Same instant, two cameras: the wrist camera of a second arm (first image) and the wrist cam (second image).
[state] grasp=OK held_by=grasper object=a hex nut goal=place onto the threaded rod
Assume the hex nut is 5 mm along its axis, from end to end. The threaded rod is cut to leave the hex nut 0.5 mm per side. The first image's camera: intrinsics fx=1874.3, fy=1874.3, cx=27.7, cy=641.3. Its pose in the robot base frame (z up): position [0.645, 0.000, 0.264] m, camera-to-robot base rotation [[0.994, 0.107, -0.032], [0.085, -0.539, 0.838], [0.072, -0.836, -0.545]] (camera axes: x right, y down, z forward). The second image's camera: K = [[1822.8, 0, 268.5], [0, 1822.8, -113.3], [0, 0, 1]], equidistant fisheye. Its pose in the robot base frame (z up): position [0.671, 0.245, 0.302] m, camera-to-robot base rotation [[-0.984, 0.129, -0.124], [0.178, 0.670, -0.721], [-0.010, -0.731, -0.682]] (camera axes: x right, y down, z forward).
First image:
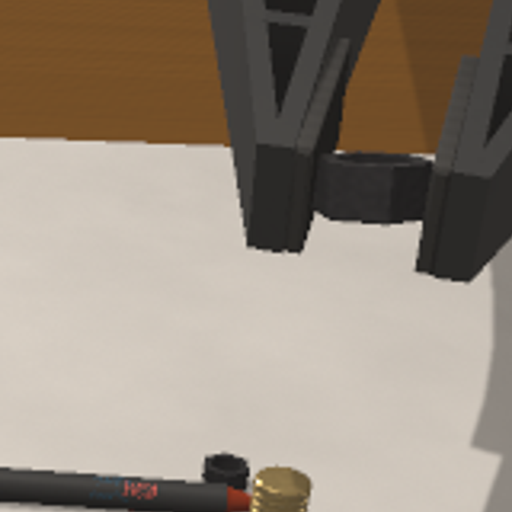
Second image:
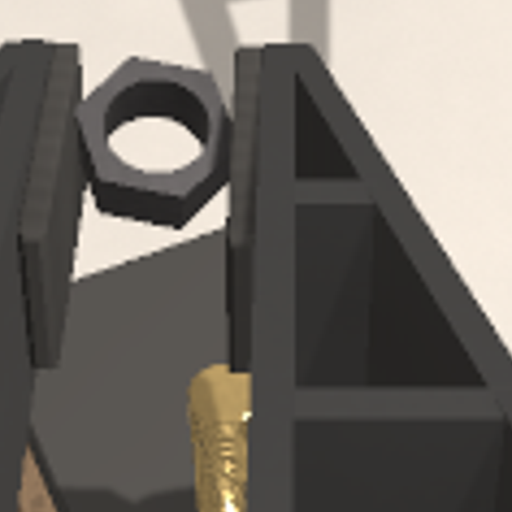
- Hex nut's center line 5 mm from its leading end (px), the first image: (375, 160)
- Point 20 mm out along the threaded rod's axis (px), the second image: (216, 248)
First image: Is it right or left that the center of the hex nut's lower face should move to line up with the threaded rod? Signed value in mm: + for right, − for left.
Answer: -4.0
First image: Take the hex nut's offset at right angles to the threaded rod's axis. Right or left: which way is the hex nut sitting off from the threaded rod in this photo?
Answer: right
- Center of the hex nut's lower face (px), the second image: (153, 161)
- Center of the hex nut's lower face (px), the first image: (370, 215)
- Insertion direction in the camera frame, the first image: [-0.07, 0.84, 0.54]
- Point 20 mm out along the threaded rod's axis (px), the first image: (314, 293)
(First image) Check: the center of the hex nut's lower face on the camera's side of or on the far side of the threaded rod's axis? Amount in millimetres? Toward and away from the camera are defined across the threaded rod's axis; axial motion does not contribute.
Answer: 1.2 mm to the camera's side
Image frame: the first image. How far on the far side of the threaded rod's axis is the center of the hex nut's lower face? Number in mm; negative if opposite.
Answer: -1.2
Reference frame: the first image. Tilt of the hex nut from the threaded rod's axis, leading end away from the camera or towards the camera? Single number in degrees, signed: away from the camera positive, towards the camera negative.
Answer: -10
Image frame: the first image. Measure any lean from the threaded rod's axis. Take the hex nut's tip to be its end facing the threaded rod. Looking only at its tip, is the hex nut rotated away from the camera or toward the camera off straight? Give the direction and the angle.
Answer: Toward the camera, 10°
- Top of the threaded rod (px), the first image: (283, 479)
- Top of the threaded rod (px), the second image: (224, 392)
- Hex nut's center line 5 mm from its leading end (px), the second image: (156, 125)
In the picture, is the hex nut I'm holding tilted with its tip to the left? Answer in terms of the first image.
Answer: No
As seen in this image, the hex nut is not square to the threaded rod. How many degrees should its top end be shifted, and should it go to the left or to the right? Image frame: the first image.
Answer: 6 degrees, to the right
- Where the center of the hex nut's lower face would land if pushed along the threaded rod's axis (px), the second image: (174, 382)
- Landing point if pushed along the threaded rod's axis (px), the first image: (321, 490)
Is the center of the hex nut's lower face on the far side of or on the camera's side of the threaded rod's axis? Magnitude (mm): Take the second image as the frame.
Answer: 1.3 mm to the far side
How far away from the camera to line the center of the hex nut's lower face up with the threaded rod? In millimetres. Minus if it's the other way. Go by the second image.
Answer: -1.3
